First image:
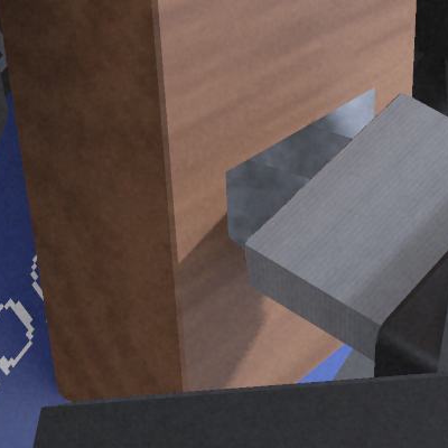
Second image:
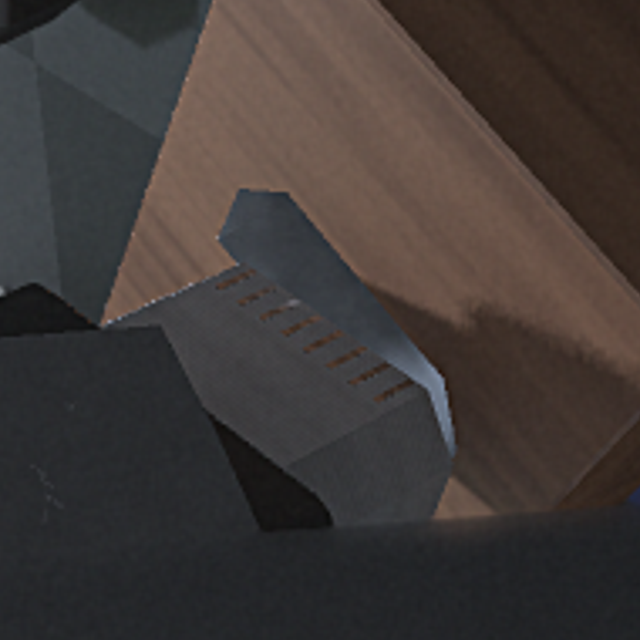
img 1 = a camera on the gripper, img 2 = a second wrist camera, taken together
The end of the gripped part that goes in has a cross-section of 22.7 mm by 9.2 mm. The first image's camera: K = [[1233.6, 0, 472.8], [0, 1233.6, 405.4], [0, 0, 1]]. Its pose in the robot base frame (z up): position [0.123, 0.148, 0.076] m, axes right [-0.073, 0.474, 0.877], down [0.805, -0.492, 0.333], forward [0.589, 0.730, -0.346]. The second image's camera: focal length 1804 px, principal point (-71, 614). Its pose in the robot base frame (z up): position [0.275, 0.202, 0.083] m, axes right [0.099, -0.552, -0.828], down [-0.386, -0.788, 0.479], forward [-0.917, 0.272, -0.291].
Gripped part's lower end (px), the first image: (325, 198)
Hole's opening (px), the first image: (306, 176)
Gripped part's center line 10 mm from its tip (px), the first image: (416, 250)
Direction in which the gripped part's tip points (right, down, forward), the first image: [-0.83, -0.50, 0.23]
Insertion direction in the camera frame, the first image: [-0.88, -0.33, 0.35]
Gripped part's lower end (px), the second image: (319, 378)
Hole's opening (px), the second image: (340, 325)
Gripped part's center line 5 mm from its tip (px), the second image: (266, 405)
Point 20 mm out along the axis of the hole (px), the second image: (100, 461)
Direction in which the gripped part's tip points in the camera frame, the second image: [0.78, -0.41, 0.48]
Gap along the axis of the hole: 3.8 mm
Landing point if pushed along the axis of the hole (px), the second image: (363, 353)
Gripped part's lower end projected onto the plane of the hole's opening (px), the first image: (290, 186)

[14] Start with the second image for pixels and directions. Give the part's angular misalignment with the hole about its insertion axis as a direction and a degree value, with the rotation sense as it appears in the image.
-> anticlockwise 18 deg

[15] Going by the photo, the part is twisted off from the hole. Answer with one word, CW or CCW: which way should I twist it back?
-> CW

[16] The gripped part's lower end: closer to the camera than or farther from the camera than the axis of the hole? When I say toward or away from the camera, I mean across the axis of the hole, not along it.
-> Closer

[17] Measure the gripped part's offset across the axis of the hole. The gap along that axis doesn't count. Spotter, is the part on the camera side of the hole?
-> Yes

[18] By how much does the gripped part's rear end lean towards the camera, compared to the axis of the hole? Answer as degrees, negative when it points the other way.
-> 12

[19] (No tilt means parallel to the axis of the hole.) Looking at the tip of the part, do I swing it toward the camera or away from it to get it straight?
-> Toward

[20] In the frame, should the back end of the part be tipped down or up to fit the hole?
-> down

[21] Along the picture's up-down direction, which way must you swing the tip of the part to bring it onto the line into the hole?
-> Upward

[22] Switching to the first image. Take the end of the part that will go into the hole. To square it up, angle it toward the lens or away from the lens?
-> Away from the lens

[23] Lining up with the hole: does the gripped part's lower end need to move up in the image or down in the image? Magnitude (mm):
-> Up, 1.3 mm

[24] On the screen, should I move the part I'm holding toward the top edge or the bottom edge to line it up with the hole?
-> top
